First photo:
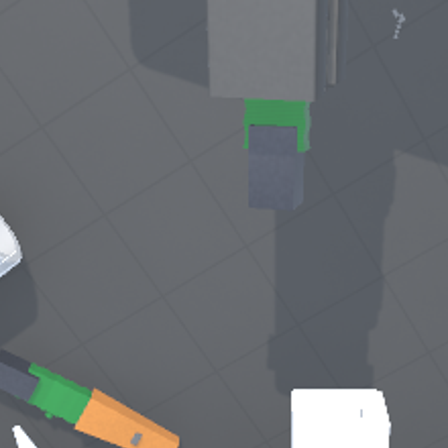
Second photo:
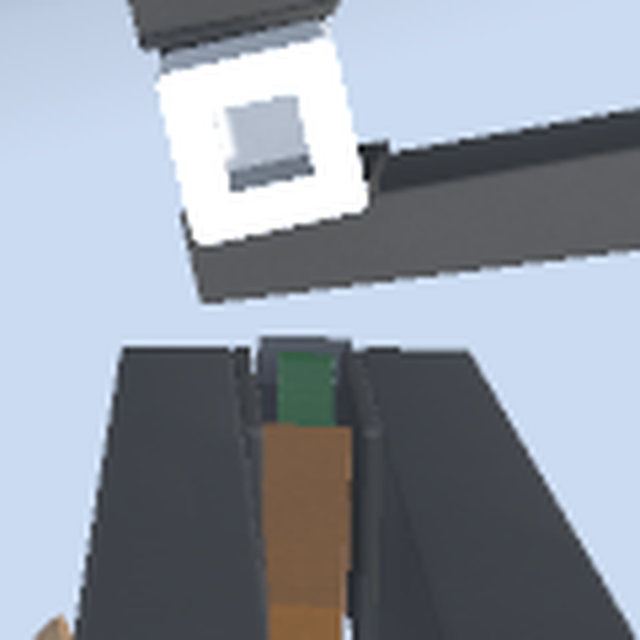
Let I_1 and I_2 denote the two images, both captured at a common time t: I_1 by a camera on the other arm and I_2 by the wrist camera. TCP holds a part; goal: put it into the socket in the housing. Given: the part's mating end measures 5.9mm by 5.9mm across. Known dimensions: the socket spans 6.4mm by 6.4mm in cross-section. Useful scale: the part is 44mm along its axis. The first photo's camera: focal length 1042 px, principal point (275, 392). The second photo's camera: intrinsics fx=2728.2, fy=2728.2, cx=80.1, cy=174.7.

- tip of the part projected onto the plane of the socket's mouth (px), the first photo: (273, 406)
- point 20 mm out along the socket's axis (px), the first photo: (344, 270)
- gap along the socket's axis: 28.6 mm
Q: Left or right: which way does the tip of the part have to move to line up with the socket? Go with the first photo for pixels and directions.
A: right
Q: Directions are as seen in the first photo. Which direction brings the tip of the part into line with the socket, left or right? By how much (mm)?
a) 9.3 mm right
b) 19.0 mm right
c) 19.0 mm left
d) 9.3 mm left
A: a
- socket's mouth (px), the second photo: (263, 142)
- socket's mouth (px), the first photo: (339, 408)
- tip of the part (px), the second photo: (303, 380)
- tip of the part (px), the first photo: (275, 205)
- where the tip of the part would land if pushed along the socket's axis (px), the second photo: (287, 263)
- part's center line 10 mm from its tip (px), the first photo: (277, 126)
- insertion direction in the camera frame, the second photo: [0.04, -0.23, 0.97]
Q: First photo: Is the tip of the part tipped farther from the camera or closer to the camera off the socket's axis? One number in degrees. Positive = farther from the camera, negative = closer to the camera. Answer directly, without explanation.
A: -2
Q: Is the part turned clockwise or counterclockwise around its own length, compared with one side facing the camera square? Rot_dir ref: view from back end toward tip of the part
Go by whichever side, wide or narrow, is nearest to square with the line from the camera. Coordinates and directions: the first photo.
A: clockwise
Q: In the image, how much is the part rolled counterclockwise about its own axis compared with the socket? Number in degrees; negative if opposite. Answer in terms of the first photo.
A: -14
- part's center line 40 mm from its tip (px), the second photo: (303, 627)
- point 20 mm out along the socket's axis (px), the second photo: (271, 208)
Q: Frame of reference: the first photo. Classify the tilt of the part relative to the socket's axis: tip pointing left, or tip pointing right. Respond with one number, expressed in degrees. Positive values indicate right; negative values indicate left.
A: 0
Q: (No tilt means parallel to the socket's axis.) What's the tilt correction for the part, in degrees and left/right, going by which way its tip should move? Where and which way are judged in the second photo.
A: 2° left
